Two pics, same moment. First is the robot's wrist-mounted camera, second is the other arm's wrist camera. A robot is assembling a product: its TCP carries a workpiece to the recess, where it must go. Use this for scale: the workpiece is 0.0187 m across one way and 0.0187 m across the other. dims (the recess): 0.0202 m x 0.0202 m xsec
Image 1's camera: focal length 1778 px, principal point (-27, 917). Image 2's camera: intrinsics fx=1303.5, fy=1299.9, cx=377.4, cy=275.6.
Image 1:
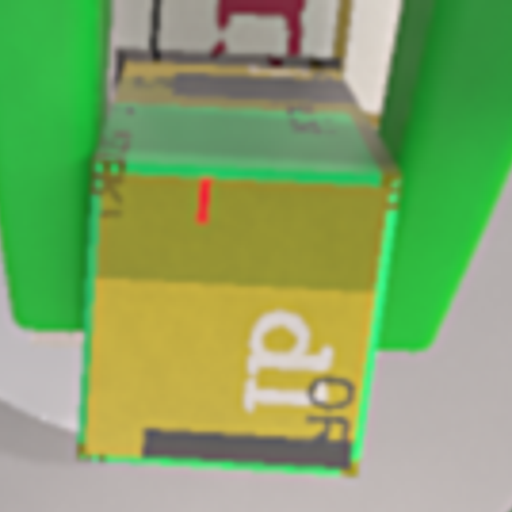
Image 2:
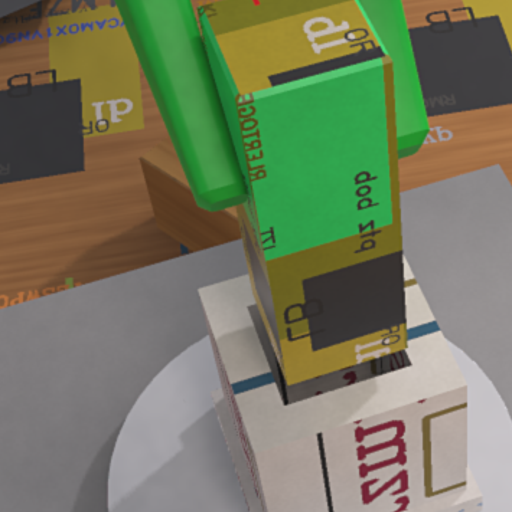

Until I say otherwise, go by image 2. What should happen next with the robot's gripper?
It's lined up and straight, so guide it straight in.
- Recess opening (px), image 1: (217, 173)
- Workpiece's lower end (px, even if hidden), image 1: (222, 179)
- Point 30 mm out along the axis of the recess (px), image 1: (220, 236)
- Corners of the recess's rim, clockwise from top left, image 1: (115, 47), (343, 57), (313, 293), (100, 281)
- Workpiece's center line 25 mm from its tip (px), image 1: (225, 231)
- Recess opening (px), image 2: (327, 335)
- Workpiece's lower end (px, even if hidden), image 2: (328, 322)
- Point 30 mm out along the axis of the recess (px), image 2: (310, 202)
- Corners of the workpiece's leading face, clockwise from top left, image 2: (257, 297), (364, 265), (402, 348), (290, 383)
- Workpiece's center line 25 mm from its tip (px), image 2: (314, 211)
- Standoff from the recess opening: 3.0 mm
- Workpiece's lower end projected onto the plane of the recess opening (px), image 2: (330, 334)
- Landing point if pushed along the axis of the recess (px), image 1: (221, 174)
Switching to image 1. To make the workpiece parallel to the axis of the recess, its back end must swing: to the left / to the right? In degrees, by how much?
0 degrees
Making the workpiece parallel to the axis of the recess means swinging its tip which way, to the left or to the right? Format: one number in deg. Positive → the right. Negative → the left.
0
